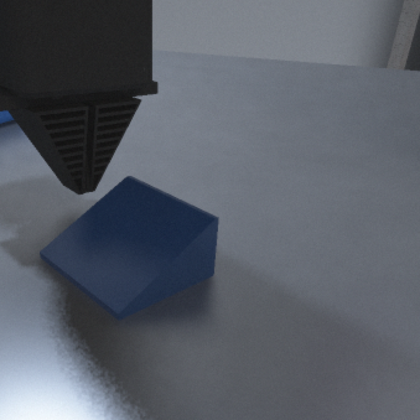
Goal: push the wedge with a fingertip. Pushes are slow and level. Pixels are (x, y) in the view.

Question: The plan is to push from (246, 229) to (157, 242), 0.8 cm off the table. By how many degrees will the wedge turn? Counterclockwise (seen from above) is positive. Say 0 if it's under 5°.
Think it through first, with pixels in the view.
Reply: In the view, it goes mostly left.
The center of mass is at (138, 242).
The push's line passes through the center of mass.
Pushing left, through the center of mass, slides it with almost no turn.
Answer: 0
